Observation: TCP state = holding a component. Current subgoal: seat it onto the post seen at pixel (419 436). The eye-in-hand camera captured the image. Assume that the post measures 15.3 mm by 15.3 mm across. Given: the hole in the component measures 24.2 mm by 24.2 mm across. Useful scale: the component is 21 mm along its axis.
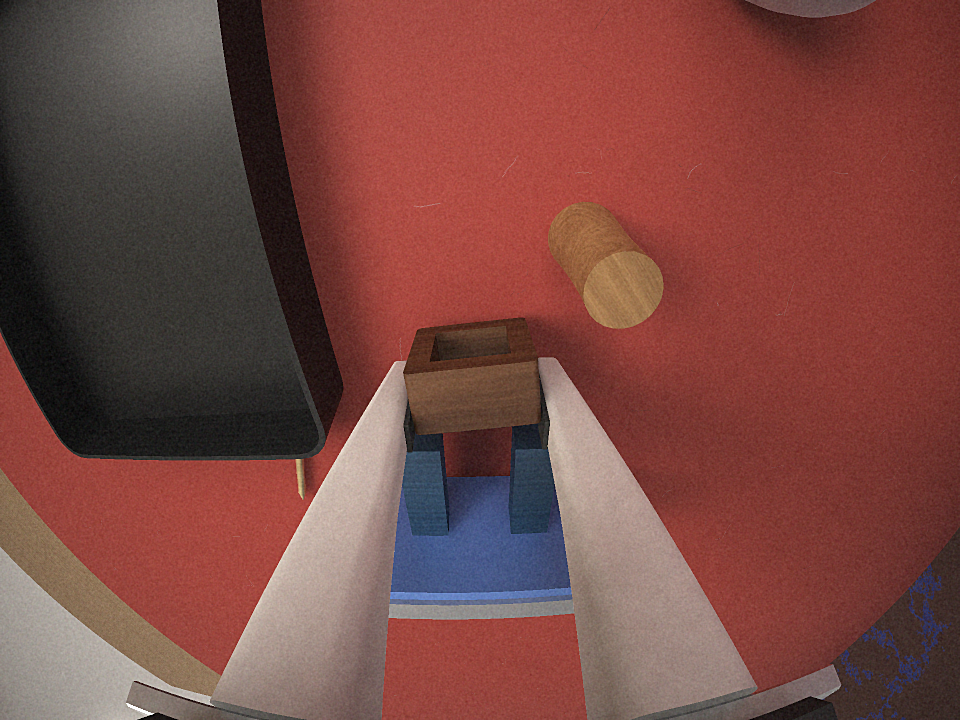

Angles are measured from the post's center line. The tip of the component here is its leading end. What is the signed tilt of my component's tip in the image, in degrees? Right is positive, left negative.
5°

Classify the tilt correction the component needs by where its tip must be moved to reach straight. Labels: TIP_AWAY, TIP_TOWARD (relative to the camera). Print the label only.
TIP_AWAY

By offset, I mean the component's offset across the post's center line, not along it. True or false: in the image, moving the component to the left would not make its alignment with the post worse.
True
